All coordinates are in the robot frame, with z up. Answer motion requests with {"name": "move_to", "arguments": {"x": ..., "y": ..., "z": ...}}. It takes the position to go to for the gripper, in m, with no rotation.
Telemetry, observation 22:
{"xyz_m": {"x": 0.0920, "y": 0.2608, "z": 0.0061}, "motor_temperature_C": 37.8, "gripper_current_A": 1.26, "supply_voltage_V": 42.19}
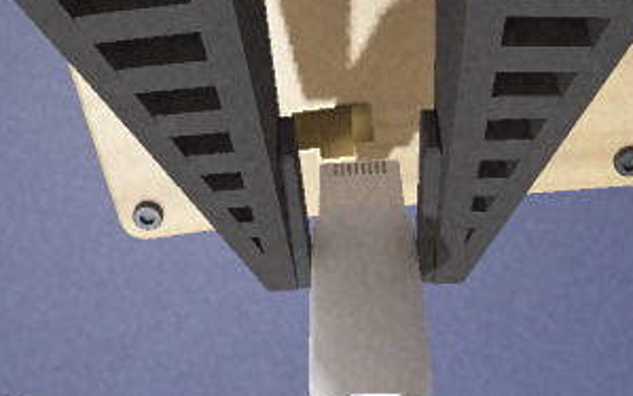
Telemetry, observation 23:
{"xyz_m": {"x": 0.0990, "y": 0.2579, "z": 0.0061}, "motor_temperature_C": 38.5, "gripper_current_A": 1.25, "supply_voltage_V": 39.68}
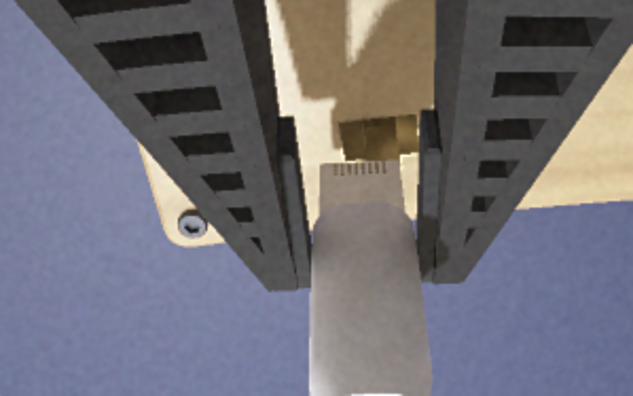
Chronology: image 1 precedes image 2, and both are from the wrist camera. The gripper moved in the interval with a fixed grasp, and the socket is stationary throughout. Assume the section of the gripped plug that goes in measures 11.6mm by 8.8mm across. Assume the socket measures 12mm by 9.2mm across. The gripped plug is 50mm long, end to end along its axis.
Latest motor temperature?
38.5 C
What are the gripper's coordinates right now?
{"x": 0.0990, "y": 0.2579, "z": 0.0061}
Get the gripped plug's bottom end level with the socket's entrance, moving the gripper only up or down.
{"name": "move_to", "arguments": {"x": 0.0990, "y": 0.2579, "z": -0.0034}}
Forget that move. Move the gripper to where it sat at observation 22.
{"name": "move_to", "arguments": {"x": 0.0920, "y": 0.2608, "z": 0.0061}}
